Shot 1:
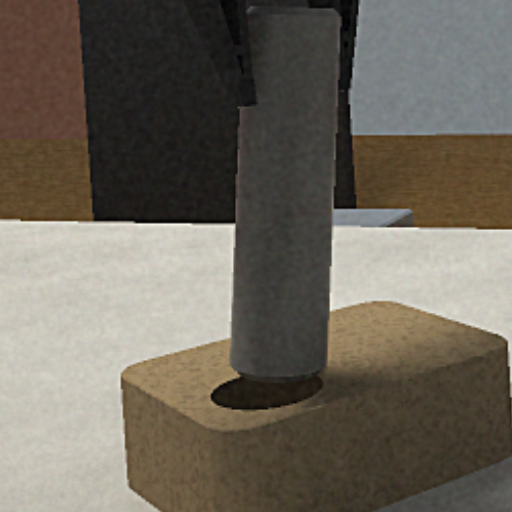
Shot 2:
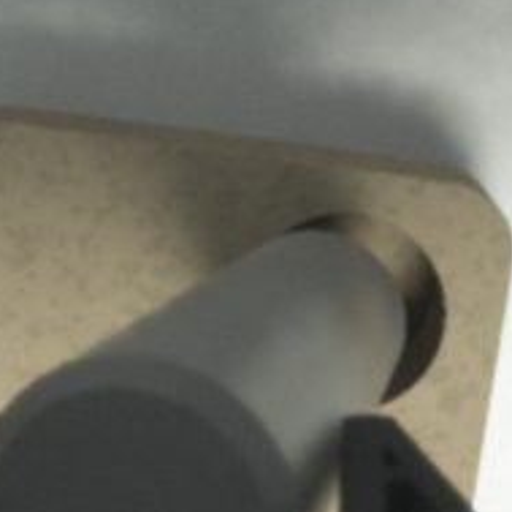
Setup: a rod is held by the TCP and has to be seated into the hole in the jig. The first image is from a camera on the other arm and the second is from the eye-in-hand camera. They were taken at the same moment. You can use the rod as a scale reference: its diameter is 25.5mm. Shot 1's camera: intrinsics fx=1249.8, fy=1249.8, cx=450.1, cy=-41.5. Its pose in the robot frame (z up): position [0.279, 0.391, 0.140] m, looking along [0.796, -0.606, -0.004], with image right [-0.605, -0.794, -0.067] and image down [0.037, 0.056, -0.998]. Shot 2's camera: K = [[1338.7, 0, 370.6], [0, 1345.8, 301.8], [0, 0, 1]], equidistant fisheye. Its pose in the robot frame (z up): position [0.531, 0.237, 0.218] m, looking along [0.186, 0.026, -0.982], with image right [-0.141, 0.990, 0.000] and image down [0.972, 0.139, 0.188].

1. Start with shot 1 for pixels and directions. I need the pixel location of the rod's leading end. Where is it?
[278, 370]

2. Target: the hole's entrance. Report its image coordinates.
[267, 389]

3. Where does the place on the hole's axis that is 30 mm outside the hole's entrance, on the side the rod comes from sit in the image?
[259, 274]

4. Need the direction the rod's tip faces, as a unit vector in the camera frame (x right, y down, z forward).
[-0.03, 1.00, -0.04]

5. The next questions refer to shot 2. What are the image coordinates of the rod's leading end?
[316, 320]

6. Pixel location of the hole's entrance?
[345, 313]

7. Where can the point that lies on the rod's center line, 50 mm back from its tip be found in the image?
[246, 397]

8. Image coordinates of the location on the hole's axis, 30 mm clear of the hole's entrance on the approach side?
[340, 362]

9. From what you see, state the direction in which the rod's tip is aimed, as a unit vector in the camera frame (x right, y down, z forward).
[0.10, -0.15, 0.98]

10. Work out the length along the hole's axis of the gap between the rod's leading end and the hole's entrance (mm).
3.8 mm

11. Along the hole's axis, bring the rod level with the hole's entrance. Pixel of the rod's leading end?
[317, 314]

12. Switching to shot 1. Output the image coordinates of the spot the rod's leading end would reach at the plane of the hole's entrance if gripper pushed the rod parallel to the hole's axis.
[279, 384]

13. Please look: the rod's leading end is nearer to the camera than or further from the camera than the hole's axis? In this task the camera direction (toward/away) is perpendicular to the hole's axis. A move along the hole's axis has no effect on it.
further

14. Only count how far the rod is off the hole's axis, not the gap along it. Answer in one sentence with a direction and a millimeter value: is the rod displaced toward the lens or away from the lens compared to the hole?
It is displaced 2.4 mm away from the lens.

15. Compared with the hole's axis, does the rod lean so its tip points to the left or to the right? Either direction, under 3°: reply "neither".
left

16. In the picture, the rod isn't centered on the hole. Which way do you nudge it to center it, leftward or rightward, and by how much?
Leftward, 3.2 mm

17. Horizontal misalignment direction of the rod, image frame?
right

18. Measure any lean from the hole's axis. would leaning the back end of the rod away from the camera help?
no

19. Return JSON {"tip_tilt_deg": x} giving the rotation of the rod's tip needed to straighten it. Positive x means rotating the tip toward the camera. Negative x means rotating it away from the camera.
{"tip_tilt_deg": -2}
